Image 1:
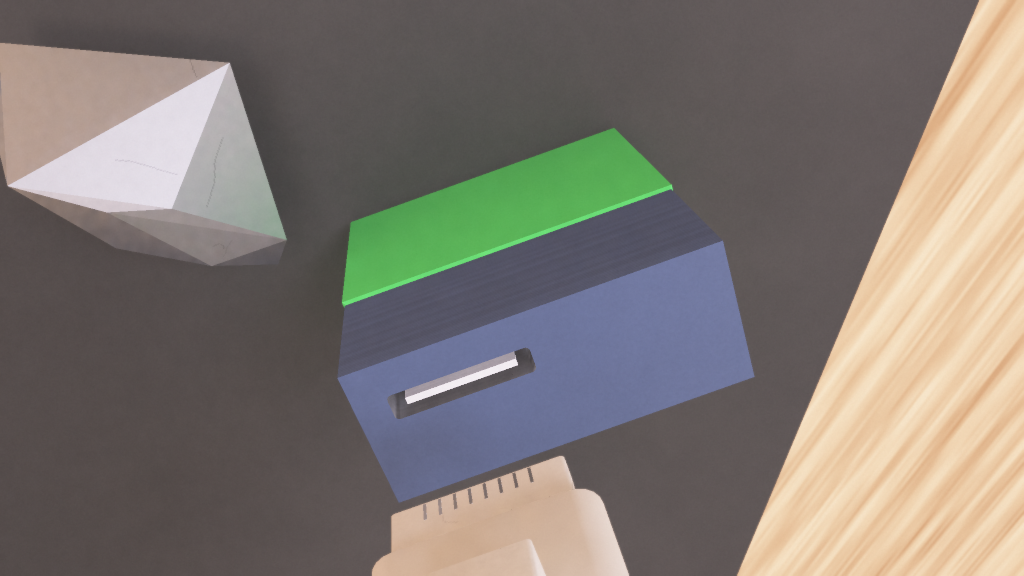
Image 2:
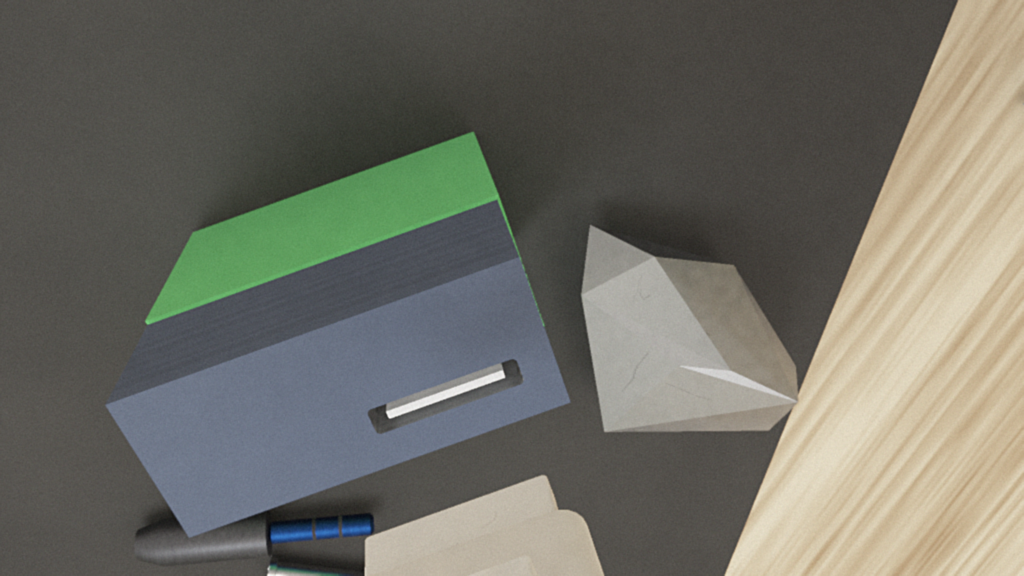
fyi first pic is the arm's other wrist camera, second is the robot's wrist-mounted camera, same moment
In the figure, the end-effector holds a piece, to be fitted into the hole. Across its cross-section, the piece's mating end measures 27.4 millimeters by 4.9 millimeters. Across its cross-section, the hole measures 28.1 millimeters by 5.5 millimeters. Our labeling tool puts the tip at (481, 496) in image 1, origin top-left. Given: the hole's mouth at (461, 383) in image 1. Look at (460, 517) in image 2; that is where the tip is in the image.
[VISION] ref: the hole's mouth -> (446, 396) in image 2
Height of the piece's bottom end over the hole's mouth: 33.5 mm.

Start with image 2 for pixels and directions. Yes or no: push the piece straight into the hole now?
Yes. It's lined up and straight, so slide it straight in.
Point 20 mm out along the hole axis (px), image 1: (471, 445)
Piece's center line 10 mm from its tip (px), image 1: (488, 541)
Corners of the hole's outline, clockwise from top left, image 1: (385, 397), (528, 346), (537, 370), (396, 420)
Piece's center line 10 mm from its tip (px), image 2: (466, 565)
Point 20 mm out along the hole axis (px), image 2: (454, 462)
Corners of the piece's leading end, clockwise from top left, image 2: (364, 537), (545, 473), (555, 498), (376, 562)
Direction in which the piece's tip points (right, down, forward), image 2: [-0.14, -0.40, 0.90]
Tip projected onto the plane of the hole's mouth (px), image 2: (444, 397)
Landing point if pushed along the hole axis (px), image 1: (463, 382)
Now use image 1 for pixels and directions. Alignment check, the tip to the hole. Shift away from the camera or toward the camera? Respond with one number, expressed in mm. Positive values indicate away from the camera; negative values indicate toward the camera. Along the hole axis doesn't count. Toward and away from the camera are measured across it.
+0.1
